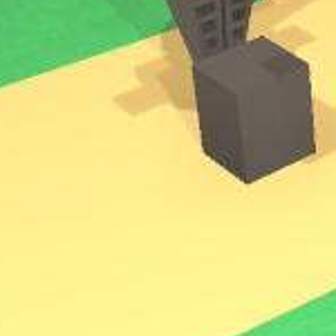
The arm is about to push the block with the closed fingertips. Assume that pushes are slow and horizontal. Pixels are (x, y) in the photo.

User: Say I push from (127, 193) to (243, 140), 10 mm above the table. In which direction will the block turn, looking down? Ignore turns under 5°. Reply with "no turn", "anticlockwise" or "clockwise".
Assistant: no turn
